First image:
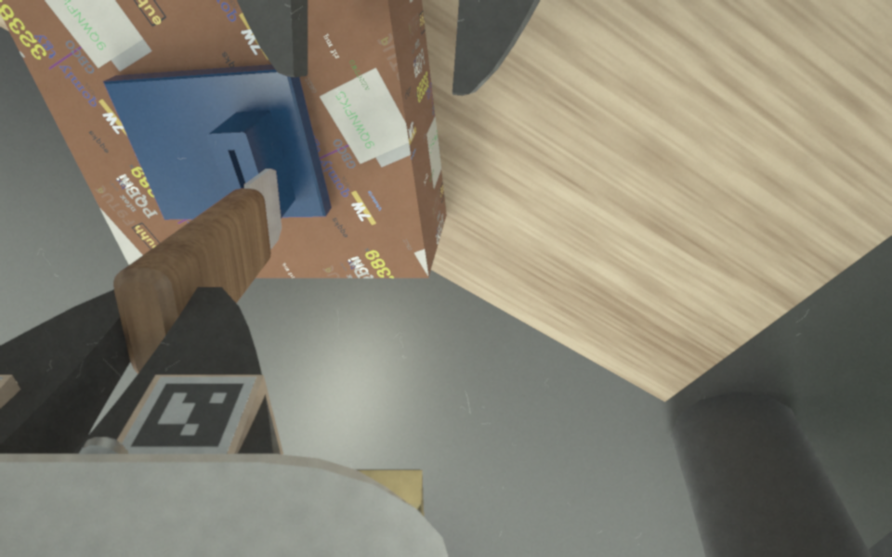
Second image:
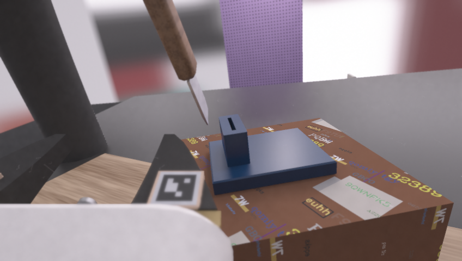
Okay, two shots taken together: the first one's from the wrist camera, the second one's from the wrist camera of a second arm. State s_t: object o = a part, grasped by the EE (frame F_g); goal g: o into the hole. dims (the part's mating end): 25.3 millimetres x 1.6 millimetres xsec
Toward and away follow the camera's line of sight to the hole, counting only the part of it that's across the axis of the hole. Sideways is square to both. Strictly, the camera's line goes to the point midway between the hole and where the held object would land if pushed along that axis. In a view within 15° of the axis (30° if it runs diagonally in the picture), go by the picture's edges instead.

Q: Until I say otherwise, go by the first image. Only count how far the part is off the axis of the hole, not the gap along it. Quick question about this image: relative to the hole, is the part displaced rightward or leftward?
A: It's displaced rightward.
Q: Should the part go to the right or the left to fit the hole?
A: It should go to the left.
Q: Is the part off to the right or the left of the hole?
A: It's off to the right.
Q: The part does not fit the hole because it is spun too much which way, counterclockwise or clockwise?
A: clockwise
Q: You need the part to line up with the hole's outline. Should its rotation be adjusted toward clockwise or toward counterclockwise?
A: It should be adjusted toward counterclockwise.
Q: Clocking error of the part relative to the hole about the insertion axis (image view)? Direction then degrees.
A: CW 5 deg
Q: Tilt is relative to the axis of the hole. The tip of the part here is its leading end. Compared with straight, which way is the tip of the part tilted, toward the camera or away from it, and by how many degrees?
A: Away from the camera, 18°
